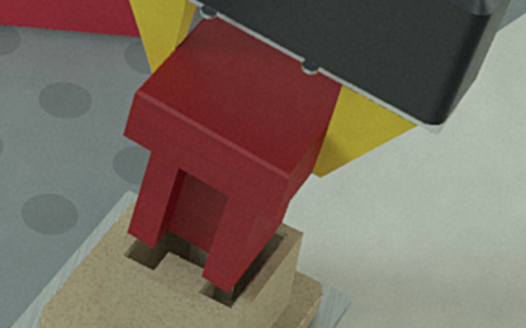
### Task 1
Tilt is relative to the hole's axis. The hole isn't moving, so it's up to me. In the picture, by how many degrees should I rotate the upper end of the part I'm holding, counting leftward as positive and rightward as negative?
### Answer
6°
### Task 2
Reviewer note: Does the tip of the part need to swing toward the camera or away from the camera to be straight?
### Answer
The tip needs to swing 2° toward the camera.
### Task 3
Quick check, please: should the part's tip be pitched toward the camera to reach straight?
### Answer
Yes
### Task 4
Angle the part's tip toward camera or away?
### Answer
toward
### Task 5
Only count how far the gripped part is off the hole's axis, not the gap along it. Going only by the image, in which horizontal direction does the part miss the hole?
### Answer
Leftward
